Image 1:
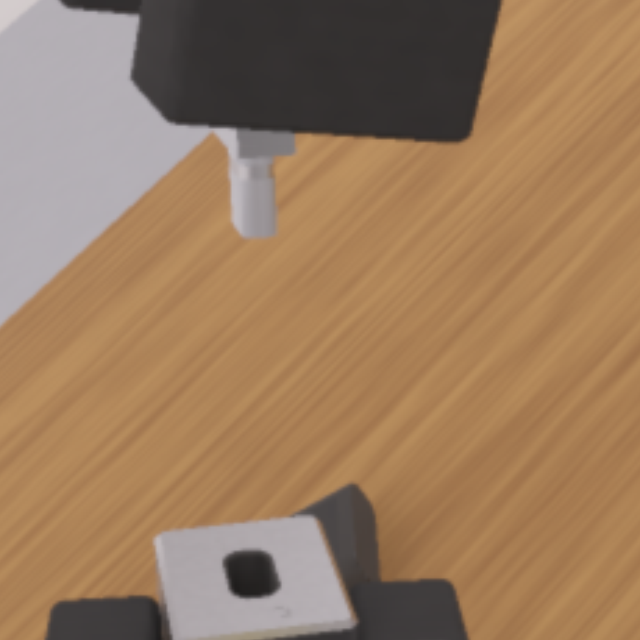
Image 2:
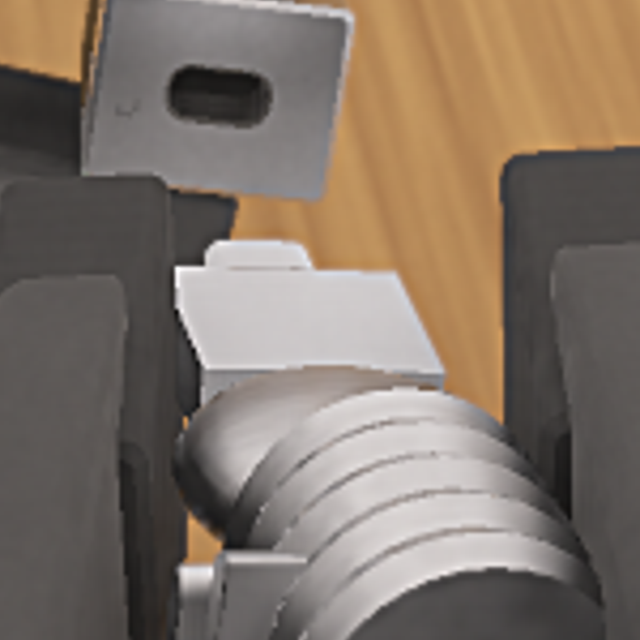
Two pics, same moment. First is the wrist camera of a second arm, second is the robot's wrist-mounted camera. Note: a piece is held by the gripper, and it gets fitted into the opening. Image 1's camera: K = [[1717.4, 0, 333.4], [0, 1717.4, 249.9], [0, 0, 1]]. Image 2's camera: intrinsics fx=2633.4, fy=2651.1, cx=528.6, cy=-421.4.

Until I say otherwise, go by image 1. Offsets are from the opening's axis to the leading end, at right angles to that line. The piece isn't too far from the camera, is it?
Yes, it is.
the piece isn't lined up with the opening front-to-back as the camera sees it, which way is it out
back, away from the camera
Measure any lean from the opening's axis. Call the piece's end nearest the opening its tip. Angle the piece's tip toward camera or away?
away
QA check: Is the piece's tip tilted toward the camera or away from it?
The tip is tilted 6° toward the camera.
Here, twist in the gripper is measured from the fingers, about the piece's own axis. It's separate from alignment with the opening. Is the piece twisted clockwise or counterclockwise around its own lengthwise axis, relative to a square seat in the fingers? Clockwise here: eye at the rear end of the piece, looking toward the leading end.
Clockwise
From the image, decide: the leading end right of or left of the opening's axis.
Right
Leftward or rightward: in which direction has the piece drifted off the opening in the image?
Rightward
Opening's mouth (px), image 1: (251, 573)
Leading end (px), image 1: (254, 229)
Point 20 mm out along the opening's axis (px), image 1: (239, 284)
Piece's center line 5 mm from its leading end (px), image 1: (250, 147)
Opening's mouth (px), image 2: (218, 96)
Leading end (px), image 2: (254, 261)
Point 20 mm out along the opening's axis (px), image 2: (239, 214)
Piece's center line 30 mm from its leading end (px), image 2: (390, 553)
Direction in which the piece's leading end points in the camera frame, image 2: [-0.27, -0.11, 0.96]
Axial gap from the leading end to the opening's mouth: 23.2 mm
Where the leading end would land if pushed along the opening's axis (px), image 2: (227, 118)
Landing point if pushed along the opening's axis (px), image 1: (267, 565)
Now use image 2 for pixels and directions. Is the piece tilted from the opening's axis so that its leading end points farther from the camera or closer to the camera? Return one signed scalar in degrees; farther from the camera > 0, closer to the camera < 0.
-2
